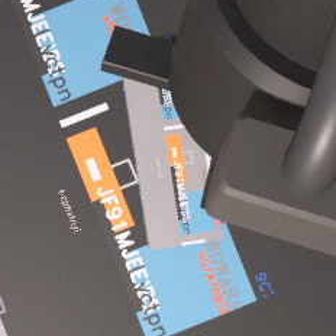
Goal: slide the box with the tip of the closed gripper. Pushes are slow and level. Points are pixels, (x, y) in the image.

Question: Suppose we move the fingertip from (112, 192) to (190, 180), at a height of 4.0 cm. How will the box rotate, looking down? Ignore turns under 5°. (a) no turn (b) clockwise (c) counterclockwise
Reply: c
